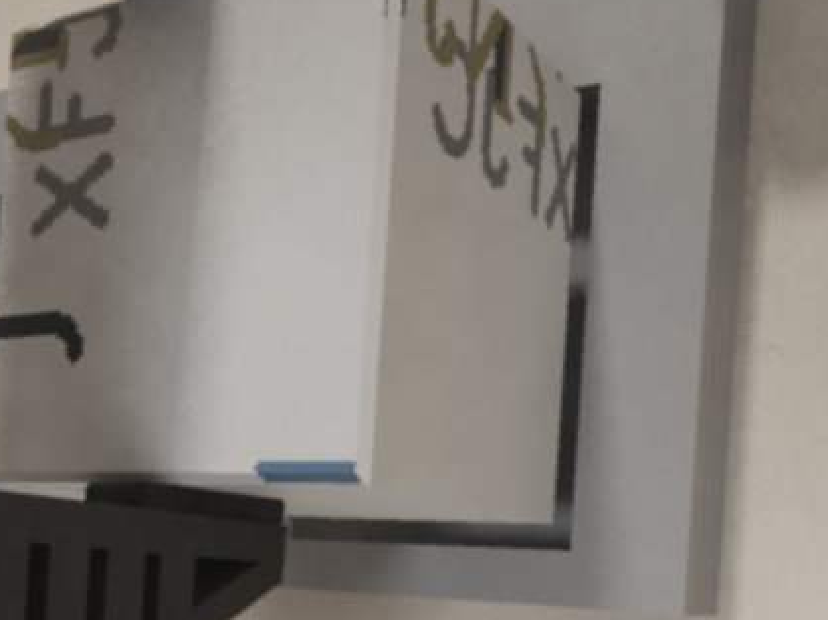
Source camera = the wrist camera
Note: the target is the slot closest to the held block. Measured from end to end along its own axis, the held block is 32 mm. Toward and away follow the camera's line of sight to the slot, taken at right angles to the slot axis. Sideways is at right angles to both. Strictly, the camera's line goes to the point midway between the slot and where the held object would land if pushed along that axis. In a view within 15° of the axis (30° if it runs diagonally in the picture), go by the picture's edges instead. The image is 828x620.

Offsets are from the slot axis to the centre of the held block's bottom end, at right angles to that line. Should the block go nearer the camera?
No
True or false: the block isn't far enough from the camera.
True
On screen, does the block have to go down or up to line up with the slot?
Down
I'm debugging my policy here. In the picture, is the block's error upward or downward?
Upward
